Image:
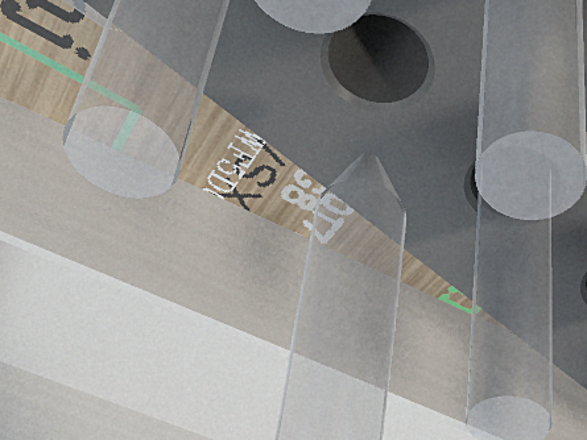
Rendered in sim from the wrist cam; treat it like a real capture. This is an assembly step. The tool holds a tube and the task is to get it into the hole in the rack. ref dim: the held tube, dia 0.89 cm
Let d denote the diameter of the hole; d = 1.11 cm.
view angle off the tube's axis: 40°
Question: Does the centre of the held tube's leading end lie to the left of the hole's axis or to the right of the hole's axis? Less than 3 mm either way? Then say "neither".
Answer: neither
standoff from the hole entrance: 15.6 mm
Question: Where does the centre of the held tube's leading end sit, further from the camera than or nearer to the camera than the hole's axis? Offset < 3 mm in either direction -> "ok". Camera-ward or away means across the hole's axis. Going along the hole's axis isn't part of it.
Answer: ok
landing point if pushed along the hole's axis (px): (382, 68)
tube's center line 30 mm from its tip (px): (336, 390)
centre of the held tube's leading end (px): (368, 161)
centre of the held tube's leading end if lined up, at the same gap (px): (364, 157)
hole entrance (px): (377, 64)
